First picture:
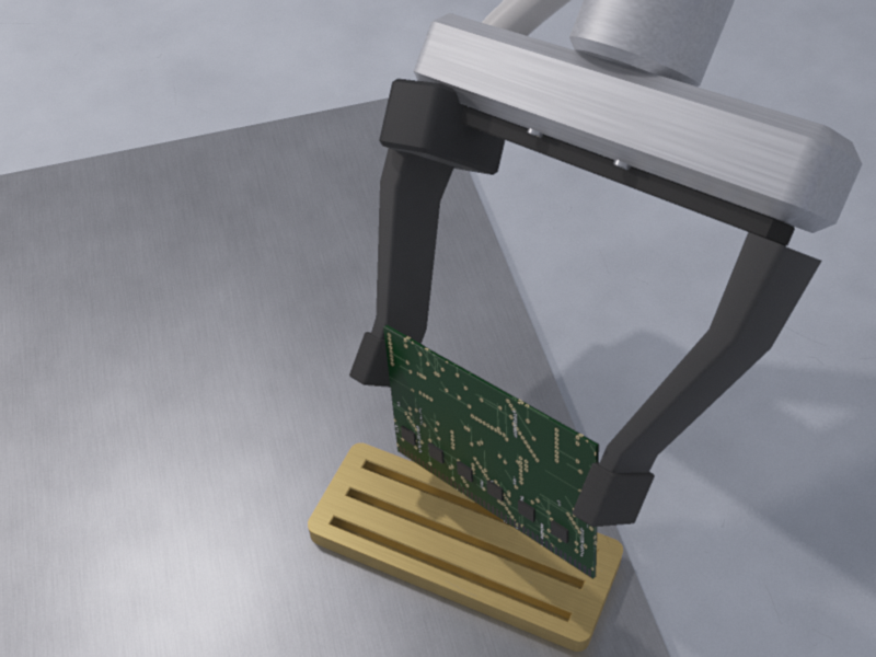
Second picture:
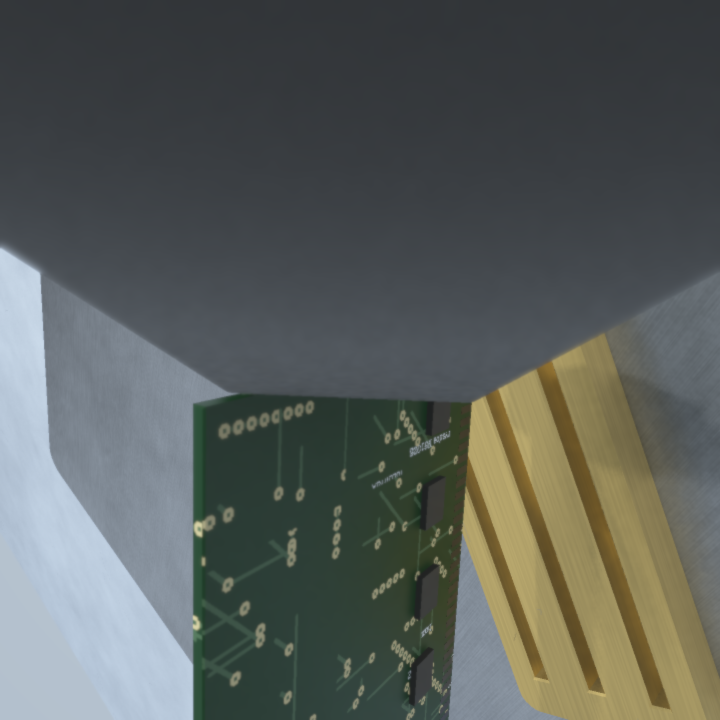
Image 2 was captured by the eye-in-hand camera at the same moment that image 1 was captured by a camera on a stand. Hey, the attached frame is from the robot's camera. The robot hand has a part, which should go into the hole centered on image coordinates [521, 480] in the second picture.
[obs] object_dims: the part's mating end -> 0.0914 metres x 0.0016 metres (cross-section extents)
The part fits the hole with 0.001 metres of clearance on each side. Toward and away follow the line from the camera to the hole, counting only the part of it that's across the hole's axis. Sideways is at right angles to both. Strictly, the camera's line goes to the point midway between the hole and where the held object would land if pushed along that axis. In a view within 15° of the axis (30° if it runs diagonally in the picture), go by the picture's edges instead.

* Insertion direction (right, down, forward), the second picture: [0.69, -0.31, 0.65]
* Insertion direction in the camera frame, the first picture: [0.02, 0.62, 0.79]

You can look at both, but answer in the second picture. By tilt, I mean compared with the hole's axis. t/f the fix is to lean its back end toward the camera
false

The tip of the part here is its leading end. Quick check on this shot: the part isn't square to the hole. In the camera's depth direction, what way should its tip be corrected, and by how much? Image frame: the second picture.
Toward the camera, 17°
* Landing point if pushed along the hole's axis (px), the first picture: (489, 548)
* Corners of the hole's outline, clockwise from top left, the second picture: (435, 259), (449, 254), (603, 692), (587, 689)
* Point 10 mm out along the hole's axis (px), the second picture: (492, 503)
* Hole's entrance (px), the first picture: (462, 536)
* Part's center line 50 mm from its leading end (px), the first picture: (483, 396)
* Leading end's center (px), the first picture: (489, 510)
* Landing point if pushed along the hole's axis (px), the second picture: (537, 530)

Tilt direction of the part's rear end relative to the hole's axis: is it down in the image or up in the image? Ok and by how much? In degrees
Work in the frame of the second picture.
0°

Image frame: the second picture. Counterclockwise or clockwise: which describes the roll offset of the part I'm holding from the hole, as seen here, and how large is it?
Clockwise, 20°.

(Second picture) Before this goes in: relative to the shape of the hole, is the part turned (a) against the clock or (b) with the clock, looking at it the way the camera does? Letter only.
b
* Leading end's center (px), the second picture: (452, 611)
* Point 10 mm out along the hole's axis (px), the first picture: (461, 523)
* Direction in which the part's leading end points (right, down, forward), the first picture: [0.06, 0.81, 0.58]

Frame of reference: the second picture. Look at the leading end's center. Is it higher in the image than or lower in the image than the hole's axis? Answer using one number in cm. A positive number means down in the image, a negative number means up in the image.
0.90

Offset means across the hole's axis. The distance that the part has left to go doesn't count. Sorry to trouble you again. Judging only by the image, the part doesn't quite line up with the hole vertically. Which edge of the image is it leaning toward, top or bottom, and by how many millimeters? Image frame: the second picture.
Bottom, 9.0 mm
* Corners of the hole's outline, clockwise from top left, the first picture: (351, 488), (583, 580), (580, 588), (347, 495)
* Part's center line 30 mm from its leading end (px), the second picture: (351, 710)

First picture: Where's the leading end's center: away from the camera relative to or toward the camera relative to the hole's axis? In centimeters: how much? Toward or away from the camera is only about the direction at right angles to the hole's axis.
Toward, 0.46 cm

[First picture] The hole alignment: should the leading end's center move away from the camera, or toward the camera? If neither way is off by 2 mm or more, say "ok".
Away
